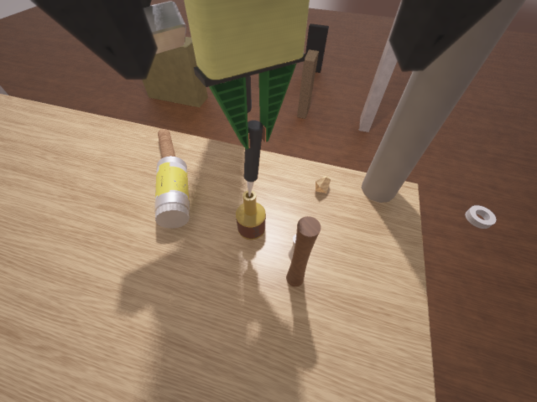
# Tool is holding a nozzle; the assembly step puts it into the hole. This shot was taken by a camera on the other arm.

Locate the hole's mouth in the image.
(249, 195)
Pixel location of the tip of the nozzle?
(249, 195)
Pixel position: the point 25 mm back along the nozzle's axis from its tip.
(250, 182)
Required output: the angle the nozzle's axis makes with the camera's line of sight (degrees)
39.4
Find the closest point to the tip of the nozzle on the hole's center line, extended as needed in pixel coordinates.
(249, 193)
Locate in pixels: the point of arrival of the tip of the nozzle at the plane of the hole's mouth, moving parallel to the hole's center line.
(249, 198)
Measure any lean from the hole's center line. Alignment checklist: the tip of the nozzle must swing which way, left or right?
right
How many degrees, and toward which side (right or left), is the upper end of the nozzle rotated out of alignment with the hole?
5.0° to the right
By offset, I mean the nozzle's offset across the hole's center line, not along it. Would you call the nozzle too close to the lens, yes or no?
Yes
